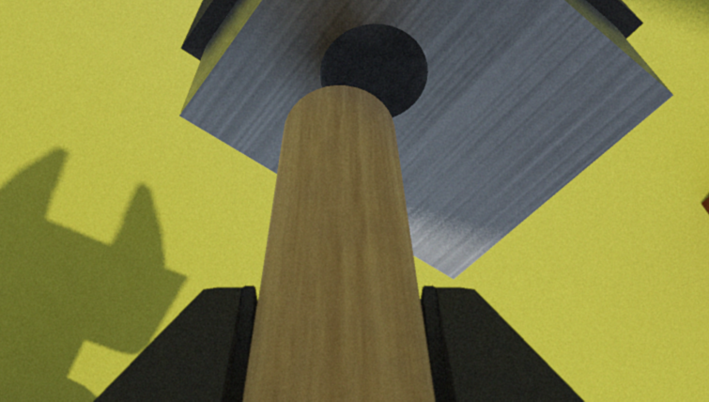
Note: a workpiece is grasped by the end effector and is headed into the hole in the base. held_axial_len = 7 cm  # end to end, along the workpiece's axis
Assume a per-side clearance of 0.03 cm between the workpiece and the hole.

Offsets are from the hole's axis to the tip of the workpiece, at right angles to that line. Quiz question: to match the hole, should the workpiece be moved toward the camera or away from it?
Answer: Toward it
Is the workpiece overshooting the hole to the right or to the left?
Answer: left
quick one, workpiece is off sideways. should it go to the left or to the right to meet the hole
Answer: to the right
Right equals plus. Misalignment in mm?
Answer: -5.2 mm
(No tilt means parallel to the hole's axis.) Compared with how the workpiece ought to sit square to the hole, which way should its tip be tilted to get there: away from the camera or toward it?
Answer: Toward it
